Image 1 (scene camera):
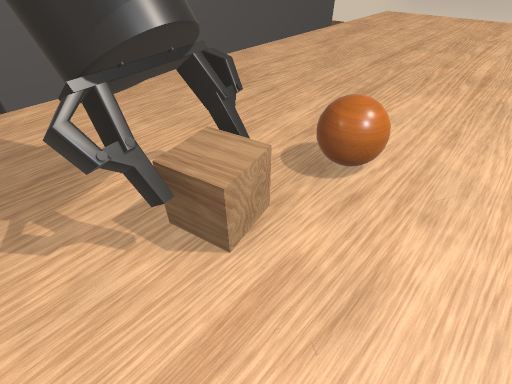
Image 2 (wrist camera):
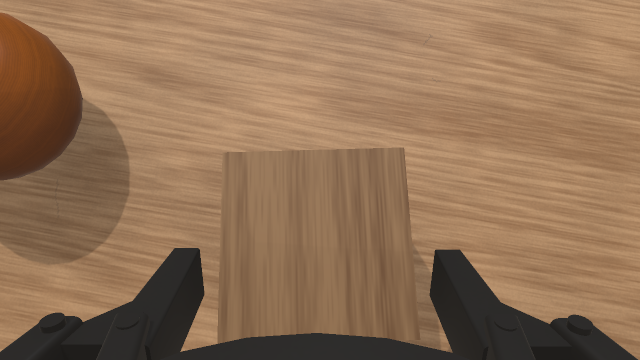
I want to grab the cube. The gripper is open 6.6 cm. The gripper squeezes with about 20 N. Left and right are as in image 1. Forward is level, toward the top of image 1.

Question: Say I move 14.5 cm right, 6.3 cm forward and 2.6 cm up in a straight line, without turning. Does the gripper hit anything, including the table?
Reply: Yes.
